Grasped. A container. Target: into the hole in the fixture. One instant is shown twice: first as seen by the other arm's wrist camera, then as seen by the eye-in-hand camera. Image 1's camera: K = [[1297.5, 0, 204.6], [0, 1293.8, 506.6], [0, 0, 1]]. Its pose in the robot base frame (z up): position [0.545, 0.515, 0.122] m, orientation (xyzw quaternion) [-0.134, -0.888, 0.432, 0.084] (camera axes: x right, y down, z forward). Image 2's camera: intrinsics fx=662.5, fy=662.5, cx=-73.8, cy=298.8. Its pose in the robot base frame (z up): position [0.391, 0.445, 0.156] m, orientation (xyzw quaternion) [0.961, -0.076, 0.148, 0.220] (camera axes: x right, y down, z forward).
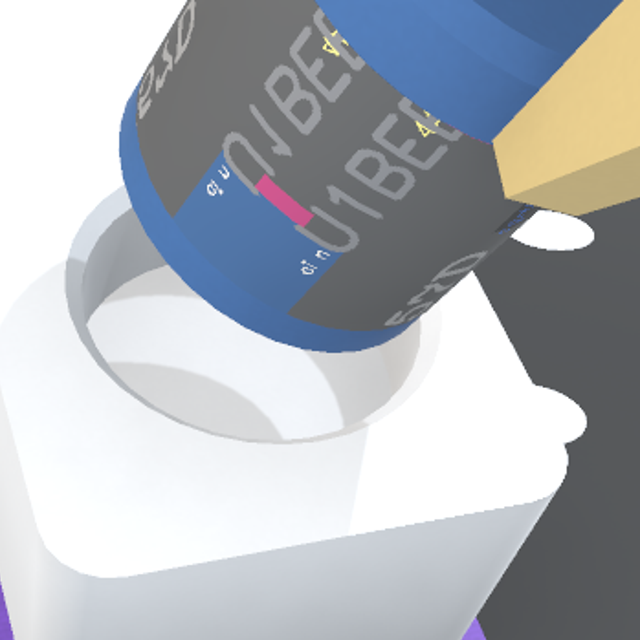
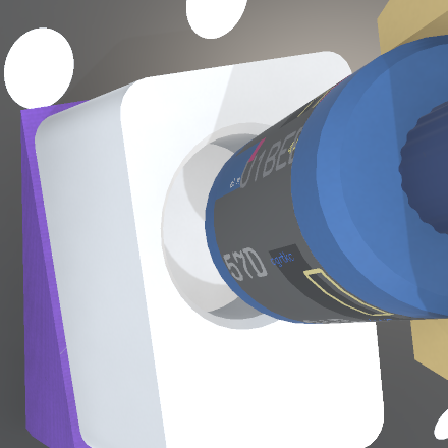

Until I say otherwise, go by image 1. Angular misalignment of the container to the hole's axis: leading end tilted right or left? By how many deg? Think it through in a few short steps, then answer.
Leading end at (277, 205)
20 mm back along its center line: (378, 82)
If it were straight, that would be at (315, 49)
The difference has a component of 69.4 px right
At about 10.52 px/mm, that's 69.4 / 10.52 = 6.6 mm
Its back end leans asin(6.6 / 20) = 19° that way, so its leading end points left
=> 19° left
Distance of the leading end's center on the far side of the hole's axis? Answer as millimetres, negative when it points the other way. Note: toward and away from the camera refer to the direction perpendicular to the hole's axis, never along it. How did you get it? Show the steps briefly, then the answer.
Image 1: leading end at (277, 205), hole at (256, 290)
Image 2: leading end at (300, 225), hole at (249, 227)
Let g be the gap along the axis, d the offset away from image 1's camera, and s the offset to the right in image 1
s ≈ 0.0 mm
In image 1 it looks 9.3 mm out along the axis: 0.7 g + 0.72 d = 9.3
In image 2 it looks 0.0 mm across the axis (down is positive): 0.95 d - 0.32 s = 0.0
Solving: g = 13.3 mm, d = 0.0 mm
=> 0.0
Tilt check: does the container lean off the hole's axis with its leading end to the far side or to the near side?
Far side
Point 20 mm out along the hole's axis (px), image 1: (288, 157)
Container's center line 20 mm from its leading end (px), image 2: (364, 205)
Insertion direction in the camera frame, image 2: [-0.27, -0.08, 0.96]
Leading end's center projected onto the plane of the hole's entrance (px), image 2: (249, 227)
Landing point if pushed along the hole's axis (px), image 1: (256, 290)
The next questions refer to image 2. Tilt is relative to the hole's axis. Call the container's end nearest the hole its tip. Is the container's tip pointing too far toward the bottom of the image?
Yes
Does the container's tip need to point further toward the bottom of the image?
No
